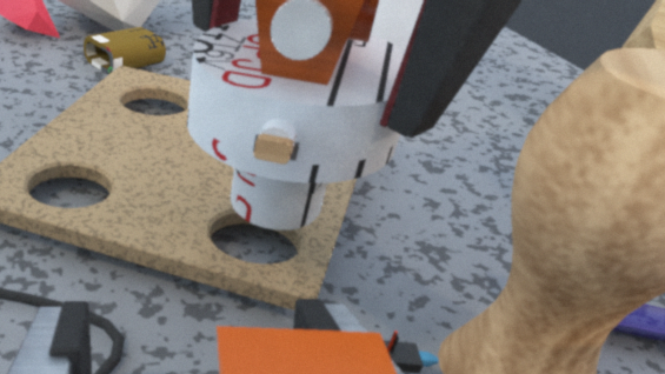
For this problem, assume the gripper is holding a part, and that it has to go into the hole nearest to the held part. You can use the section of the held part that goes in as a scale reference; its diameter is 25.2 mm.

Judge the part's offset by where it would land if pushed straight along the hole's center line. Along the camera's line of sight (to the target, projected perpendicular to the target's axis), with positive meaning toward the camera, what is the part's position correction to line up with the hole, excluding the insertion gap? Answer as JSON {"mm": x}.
{"mm": -5}

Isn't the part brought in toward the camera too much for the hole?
Yes

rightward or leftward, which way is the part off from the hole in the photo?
rightward

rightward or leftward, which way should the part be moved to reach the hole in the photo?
leftward

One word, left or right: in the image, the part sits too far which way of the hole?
right

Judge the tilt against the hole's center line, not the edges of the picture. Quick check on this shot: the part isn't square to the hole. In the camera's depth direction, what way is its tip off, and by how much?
Away from the camera, 2°

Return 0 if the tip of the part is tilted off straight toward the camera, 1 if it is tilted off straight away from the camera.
1

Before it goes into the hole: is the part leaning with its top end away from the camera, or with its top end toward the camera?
toward
